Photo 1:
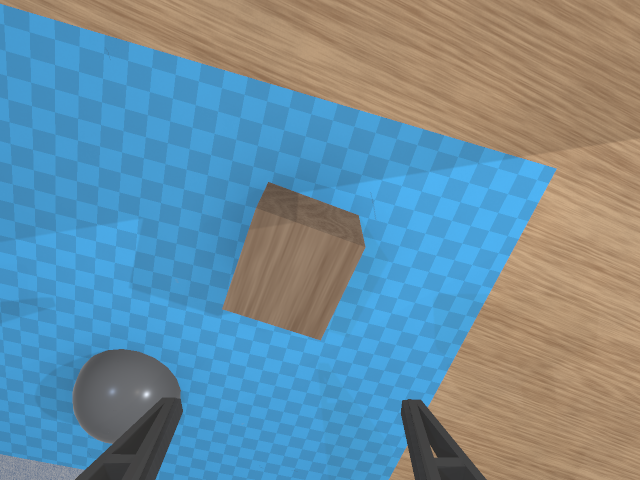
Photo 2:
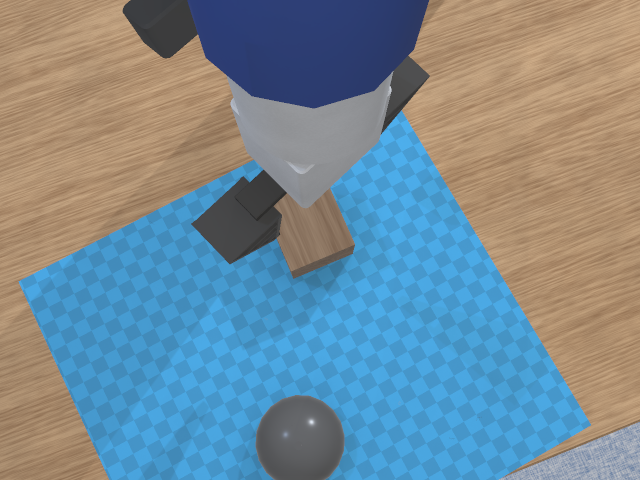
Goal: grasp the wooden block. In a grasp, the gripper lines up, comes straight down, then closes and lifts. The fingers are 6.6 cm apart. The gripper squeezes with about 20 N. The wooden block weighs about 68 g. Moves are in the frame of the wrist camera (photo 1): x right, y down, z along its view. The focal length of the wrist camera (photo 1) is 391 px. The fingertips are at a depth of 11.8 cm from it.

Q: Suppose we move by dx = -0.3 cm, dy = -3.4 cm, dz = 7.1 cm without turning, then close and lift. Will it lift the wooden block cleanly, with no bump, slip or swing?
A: Yes

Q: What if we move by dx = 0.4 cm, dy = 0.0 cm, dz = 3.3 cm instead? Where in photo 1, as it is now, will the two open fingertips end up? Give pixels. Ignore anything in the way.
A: [223, 368] and [394, 369]

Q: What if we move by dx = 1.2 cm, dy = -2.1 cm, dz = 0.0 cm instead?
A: [221, 335] and [440, 337]

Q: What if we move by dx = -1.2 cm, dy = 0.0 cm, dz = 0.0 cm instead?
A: [143, 404] and [362, 405]
